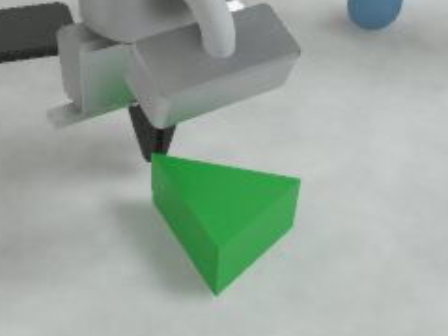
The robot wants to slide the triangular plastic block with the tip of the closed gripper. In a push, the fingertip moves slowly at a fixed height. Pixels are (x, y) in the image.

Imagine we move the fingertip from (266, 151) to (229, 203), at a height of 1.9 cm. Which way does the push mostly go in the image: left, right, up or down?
down

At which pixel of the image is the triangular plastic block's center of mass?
(220, 216)

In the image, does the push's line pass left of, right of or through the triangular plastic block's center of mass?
Through it

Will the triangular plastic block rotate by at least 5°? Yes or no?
No
